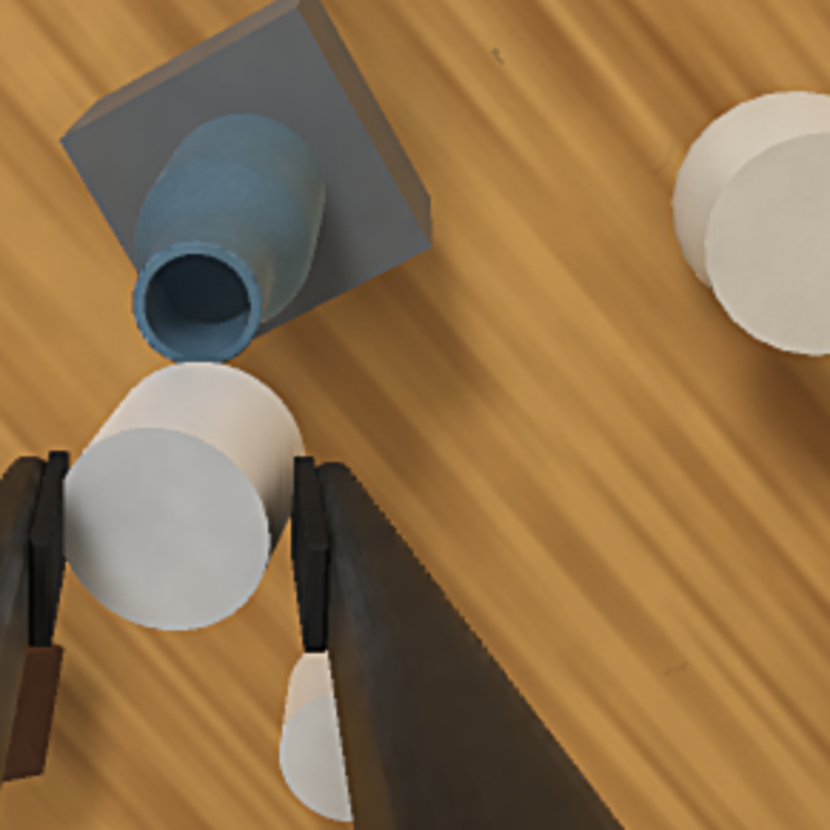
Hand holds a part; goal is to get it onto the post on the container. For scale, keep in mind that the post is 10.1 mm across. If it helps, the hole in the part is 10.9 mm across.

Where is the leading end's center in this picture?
(207, 455)

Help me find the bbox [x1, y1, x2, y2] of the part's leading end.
[112, 360, 305, 547]

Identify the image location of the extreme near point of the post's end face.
(218, 246)

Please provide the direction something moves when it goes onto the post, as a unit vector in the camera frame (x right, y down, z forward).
[0.12, -0.23, 0.96]

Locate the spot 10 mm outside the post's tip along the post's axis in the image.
(180, 345)

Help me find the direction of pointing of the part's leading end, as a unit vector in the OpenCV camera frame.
[0.24, -0.26, 0.93]

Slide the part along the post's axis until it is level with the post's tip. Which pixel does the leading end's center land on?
(209, 449)

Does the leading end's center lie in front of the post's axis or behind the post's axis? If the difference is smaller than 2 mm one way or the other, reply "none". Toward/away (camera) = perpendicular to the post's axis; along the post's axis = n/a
behind

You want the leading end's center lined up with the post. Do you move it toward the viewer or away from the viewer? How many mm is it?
toward, 11 mm

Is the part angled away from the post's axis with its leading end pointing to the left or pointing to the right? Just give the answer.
right

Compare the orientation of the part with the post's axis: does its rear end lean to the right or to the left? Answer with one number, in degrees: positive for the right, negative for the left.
-6

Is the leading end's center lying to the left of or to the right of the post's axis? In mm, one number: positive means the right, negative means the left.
5

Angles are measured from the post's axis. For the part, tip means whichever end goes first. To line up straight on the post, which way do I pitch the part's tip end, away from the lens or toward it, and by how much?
Away from the lens, 4°
